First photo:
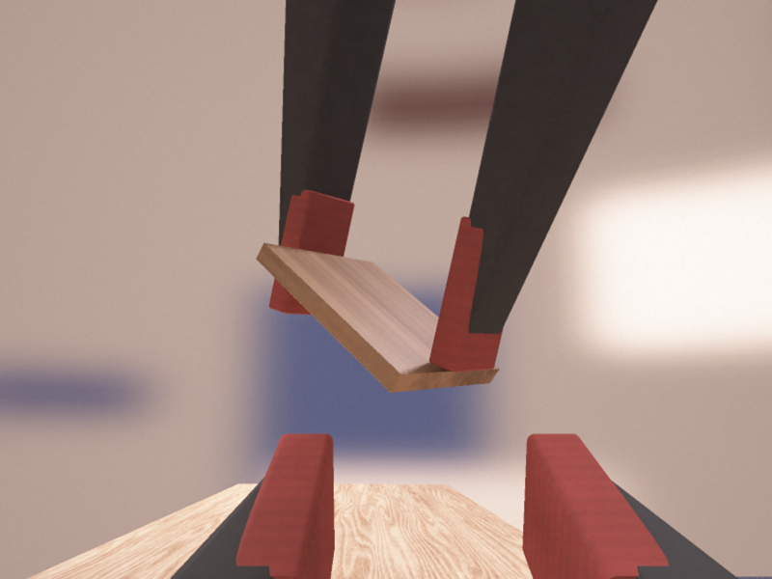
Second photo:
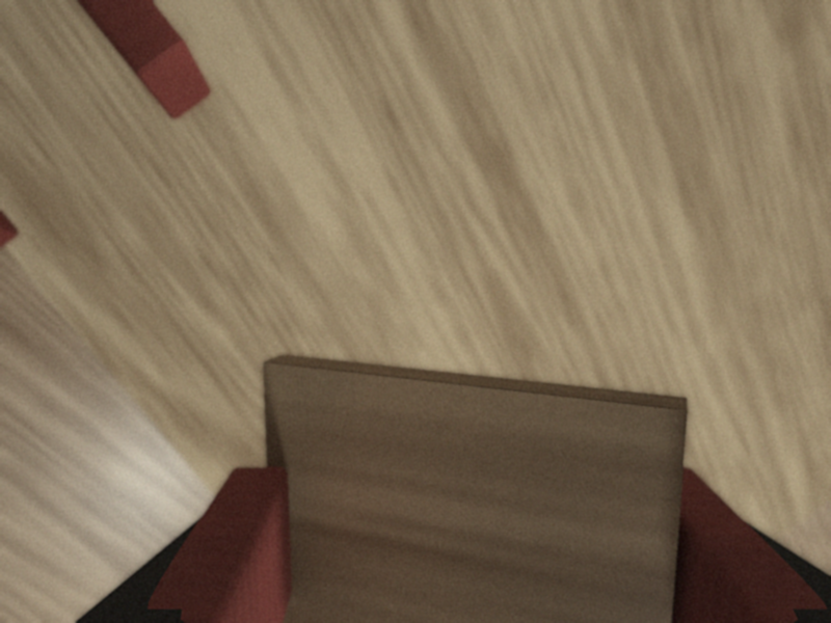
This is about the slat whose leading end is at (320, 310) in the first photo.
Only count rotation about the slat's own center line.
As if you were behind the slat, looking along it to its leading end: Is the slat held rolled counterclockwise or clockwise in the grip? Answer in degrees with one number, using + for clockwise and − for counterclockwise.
-21.4

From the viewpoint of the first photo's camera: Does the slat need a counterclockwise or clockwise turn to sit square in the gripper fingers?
Counterclockwise
